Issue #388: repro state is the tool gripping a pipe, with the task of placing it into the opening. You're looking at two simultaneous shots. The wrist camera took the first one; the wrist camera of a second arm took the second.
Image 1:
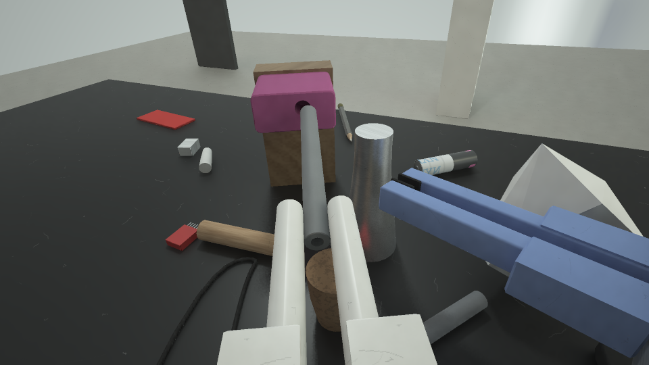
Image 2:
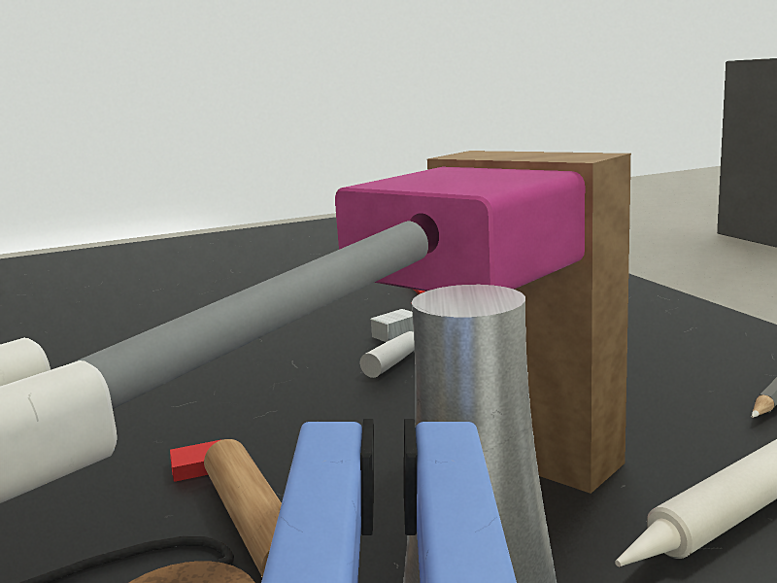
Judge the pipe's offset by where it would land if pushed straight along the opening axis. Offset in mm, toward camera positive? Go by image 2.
3.6 mm
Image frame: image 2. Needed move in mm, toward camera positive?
-3.6 mm
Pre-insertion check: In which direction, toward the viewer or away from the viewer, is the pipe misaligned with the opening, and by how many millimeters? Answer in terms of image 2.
Toward the viewer, 3.6 mm
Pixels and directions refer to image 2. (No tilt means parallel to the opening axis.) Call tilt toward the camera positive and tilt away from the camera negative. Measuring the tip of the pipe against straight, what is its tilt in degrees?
+2°
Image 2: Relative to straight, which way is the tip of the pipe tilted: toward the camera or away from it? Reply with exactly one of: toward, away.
toward
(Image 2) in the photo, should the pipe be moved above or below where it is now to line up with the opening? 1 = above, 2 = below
1
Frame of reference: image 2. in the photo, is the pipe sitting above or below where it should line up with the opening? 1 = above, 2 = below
2
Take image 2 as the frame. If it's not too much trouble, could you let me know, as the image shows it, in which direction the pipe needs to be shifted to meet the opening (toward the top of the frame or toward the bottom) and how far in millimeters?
Toward the top of the frame, 1.1 mm
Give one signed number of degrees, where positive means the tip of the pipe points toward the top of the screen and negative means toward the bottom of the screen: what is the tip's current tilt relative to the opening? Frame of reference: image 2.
5
